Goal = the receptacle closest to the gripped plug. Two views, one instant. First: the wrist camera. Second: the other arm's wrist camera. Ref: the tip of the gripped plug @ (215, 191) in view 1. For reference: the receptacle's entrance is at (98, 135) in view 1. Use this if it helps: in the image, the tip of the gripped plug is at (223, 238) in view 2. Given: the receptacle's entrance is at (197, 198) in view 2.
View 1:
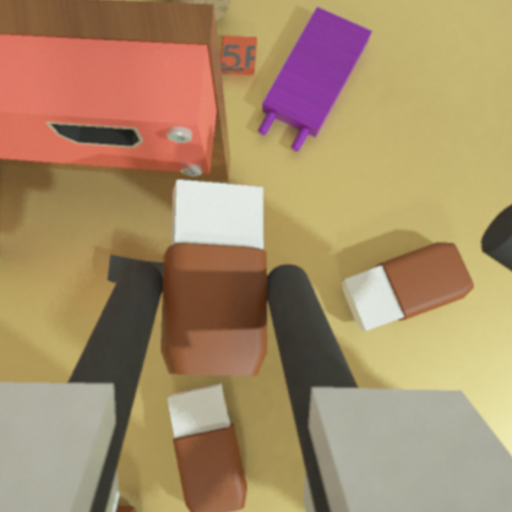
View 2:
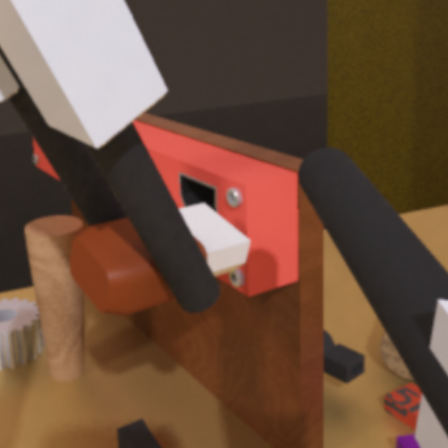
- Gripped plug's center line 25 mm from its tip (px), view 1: (214, 279)
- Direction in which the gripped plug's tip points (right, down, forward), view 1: [0.02, -0.97, 0.23]
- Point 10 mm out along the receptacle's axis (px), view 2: (175, 204)
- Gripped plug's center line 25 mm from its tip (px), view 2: (160, 255)
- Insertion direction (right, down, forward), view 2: [0.88, -0.15, 0.45]
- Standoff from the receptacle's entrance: 13.5 mm
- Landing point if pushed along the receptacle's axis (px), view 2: (256, 229)
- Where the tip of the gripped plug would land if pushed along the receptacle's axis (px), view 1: (220, 145)

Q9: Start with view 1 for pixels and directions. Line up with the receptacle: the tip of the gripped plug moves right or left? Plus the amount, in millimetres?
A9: 34.7 mm left

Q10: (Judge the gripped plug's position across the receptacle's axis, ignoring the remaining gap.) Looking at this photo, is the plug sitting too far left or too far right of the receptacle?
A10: It's sitting too far right.

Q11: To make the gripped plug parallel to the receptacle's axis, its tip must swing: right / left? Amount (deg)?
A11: 4.3° right

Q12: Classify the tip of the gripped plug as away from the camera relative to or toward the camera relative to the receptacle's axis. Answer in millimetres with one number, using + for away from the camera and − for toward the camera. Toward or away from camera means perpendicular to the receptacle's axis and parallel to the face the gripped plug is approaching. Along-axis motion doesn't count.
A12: -6.0

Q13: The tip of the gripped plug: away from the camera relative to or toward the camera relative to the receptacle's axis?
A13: Toward

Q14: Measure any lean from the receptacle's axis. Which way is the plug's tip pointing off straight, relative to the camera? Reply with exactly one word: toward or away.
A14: away

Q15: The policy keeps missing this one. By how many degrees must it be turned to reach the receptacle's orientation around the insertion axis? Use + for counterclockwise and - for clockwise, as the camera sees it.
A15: 15.6°

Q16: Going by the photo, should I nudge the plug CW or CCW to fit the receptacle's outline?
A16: Nudge it 15.6° CCW.

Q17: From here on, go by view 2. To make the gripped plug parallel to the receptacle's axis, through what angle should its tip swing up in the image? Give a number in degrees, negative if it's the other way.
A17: 0.7

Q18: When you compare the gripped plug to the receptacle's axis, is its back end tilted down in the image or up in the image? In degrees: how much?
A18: 0.7° up
